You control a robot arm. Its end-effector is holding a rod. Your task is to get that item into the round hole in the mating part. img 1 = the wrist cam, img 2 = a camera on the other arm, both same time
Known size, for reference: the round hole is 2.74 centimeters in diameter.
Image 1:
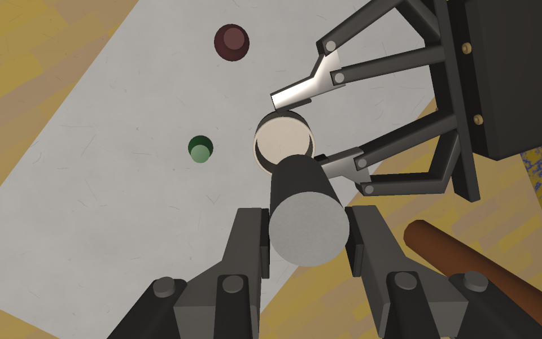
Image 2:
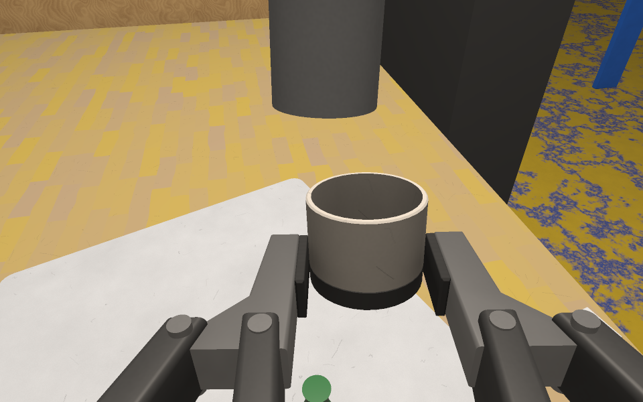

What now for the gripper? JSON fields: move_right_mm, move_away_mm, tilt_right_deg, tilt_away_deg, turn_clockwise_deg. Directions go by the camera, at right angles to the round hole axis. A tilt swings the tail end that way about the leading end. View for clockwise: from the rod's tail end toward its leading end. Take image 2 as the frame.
{"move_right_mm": 9.4, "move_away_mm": 3.1, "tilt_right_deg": -3, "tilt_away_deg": 1, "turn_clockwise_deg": 0}
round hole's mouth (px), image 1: [284, 148]
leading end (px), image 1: [298, 180]
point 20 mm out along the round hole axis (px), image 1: [284, 160]
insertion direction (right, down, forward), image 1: [0.01, -0.30, 0.95]
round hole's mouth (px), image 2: [366, 193]
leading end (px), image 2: [324, 104]
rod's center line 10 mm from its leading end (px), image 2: [325, 56]
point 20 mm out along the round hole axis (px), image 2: [366, 113]
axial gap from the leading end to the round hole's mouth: 23.0 mm
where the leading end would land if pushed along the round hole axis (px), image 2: [327, 199]
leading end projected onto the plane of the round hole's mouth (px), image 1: [295, 164]
